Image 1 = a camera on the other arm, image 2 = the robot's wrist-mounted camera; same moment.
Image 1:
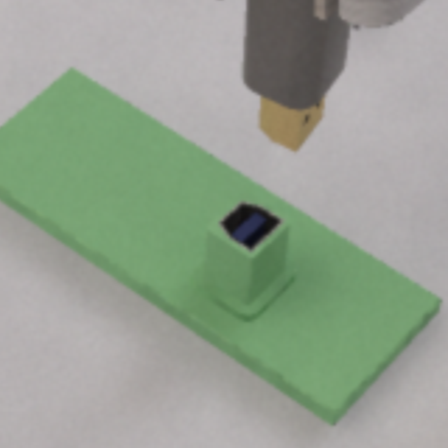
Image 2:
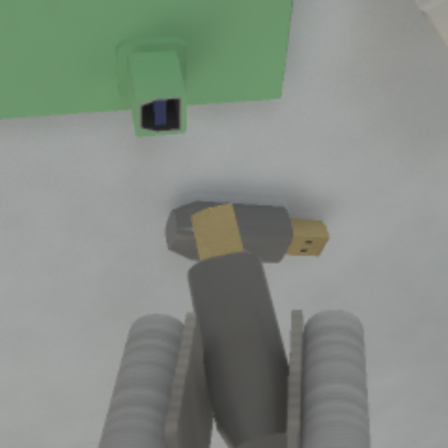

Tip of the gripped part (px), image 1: (288, 126)
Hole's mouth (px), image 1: (248, 224)
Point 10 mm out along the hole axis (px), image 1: (252, 184)
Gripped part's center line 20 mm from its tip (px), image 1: (297, 32)
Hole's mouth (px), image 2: (160, 115)
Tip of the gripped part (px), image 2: (212, 220)
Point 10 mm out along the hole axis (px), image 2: (167, 151)
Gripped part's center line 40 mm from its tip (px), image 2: (260, 432)
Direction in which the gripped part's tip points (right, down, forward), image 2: [-0.27, -0.76, 0.59]
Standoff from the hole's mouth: 27.6 mm
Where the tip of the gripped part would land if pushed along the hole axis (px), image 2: (189, 113)
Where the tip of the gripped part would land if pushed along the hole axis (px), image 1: (275, 241)

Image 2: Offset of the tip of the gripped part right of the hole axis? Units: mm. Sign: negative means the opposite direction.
5.5

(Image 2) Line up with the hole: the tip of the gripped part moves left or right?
Left

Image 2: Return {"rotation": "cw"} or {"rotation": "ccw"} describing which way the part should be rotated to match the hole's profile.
{"rotation": "cw"}

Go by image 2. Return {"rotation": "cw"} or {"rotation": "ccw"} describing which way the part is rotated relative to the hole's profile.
{"rotation": "ccw"}

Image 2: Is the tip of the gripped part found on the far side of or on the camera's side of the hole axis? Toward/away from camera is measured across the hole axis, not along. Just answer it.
Far side

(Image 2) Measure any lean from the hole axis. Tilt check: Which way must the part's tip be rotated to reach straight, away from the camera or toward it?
The tip must be rotated 2.6° away from the camera.
